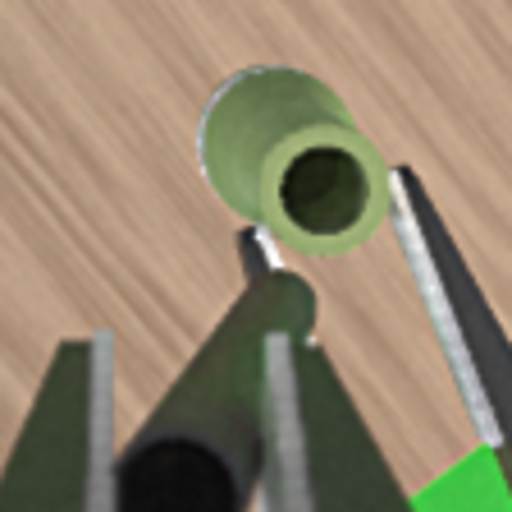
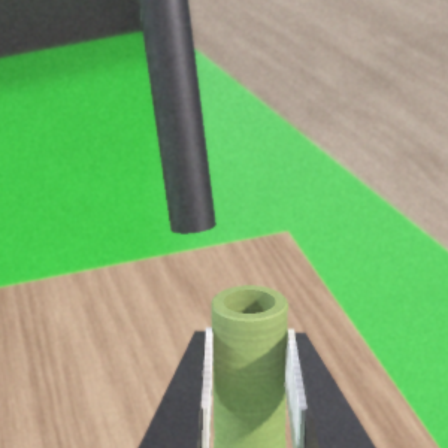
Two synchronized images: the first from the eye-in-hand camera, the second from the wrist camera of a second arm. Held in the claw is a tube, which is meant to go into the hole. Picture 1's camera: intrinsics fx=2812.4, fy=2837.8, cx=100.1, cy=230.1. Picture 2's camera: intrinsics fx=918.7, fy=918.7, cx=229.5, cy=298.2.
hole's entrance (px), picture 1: (324,190)
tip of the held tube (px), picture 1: (279,307)
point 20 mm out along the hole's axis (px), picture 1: (345,210)
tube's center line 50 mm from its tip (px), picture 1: (255,352)
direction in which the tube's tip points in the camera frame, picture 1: [0.11, -0.05, 0.99]
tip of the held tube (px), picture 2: (193,227)
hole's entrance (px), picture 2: (249,301)
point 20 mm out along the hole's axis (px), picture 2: (249,205)
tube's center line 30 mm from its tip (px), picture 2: (170,55)
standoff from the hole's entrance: 18.7 mm
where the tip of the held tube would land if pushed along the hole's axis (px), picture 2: (196,319)
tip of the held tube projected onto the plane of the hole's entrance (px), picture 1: (263,283)
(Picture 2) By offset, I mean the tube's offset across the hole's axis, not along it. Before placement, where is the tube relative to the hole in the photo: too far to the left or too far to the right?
It's too far to the left.
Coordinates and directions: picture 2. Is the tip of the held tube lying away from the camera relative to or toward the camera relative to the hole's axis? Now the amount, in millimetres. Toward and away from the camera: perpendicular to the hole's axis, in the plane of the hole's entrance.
toward, 6.9 mm
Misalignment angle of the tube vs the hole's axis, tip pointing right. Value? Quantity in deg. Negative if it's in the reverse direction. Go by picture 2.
6
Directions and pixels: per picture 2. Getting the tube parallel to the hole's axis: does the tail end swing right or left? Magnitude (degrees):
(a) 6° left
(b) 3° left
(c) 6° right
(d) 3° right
c
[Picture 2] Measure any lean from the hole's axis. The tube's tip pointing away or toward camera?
toward
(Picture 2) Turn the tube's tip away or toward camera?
away
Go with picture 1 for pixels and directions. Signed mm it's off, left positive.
6.8 mm
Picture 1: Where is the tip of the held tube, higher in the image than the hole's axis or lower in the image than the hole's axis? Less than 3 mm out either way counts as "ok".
lower
